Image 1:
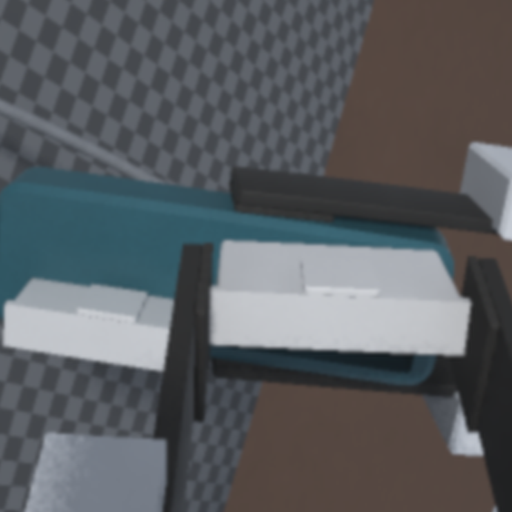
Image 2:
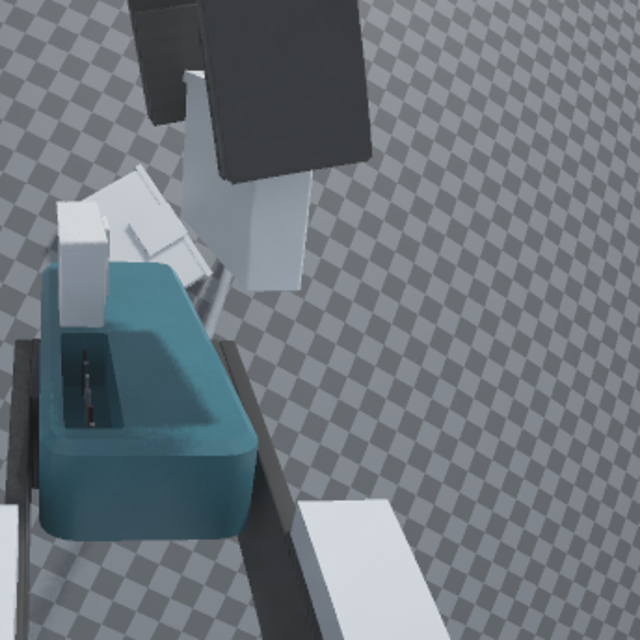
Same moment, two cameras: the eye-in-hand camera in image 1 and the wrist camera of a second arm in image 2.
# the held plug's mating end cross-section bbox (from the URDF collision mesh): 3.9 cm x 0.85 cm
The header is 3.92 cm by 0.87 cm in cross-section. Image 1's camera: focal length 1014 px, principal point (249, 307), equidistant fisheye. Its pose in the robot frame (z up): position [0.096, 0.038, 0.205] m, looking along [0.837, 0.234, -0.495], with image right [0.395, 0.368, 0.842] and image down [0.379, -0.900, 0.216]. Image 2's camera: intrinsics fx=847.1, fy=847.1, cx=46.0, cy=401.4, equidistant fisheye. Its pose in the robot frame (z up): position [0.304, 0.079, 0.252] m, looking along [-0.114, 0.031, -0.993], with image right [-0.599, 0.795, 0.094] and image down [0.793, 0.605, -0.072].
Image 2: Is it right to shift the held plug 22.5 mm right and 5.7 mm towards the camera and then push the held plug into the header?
No. That move goes the wrong way. Tilt the held plug's rear end 3° away from the camera, pivoting on its leading end. Twist it 5° clockwise, as seen from its rear end. Shift the held plug 22.5 mm left and 5.7 mm towards the camera. Then push it straight in.

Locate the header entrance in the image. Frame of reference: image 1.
(321, 341)

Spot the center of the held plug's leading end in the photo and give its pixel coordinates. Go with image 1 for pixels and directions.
(329, 267)

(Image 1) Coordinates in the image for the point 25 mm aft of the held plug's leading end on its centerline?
(339, 319)

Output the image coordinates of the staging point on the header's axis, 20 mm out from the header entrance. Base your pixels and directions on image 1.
(322, 382)

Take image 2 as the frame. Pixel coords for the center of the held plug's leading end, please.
(233, 249)

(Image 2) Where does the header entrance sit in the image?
(88, 374)

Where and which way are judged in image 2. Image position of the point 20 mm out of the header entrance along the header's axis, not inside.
(90, 256)

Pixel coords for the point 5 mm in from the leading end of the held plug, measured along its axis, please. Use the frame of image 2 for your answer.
(236, 219)

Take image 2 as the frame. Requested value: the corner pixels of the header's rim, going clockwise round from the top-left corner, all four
(60, 333), (107, 333), (125, 429), (64, 429)

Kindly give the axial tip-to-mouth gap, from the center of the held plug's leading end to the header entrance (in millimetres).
20.9 mm

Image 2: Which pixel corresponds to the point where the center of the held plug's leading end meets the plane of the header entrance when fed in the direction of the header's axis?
(224, 369)

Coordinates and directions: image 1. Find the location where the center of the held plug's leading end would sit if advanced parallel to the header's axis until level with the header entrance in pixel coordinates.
(328, 234)

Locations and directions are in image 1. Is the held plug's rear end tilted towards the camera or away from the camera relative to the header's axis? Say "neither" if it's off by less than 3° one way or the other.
neither

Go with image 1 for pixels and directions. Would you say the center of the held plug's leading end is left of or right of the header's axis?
right

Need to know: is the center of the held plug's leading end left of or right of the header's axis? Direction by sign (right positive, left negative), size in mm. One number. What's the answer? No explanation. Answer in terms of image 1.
+1.8
